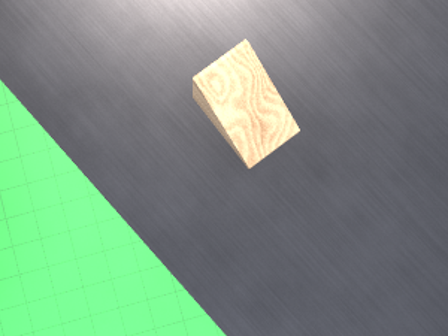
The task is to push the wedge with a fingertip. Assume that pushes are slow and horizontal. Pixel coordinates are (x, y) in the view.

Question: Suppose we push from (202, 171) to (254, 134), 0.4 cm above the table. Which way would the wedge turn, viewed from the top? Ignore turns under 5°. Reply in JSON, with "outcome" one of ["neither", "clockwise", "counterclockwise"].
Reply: {"outcome": "counterclockwise"}

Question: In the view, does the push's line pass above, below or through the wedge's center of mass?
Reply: Below it

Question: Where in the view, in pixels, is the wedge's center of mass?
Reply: (238, 97)
